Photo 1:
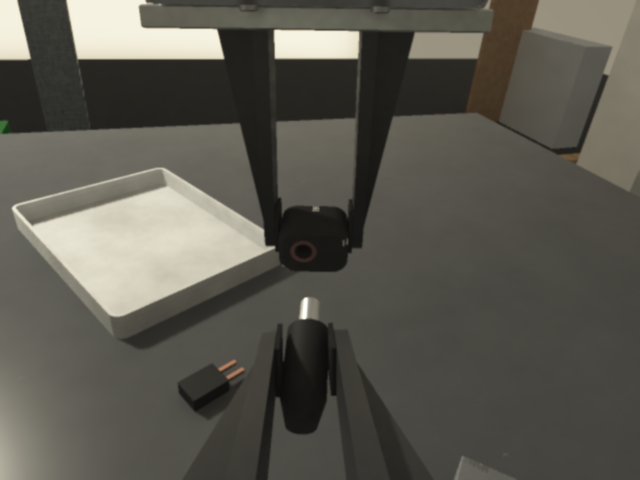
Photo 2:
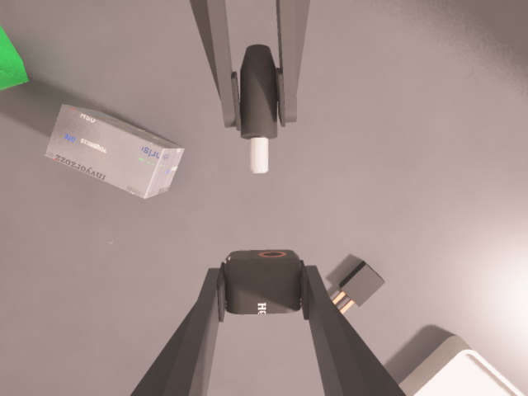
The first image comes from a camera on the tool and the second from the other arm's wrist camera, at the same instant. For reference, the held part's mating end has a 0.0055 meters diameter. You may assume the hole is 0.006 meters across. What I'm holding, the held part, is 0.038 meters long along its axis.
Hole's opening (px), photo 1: [303, 251]
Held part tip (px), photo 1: [310, 301]
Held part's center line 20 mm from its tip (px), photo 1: [306, 360]
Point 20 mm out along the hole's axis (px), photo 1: [299, 292]
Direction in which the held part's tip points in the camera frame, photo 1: [0.04, -0.65, 0.76]
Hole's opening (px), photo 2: [272, 254]
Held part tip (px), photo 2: [259, 172]
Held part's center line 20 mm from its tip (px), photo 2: [258, 107]
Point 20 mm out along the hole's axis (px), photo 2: [271, 190]
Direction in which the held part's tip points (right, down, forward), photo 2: [0.01, 1.00, -0.03]
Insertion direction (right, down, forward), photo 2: [0.02, 1.00, 0.05]
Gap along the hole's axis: 25.4 mm
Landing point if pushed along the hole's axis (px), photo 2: [261, 255]
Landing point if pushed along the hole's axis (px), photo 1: [313, 249]

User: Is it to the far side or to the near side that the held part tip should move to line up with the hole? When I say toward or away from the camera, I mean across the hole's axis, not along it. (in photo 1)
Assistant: Far side

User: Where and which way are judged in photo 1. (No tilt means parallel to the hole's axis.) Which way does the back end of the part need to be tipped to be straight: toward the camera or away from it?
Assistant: The back end needs to be tipped toward the camera.

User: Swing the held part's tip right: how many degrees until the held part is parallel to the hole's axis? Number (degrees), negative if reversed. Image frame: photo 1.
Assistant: -1

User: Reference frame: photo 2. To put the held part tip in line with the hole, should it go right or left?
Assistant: Right

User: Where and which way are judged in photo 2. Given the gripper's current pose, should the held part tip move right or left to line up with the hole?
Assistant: Right
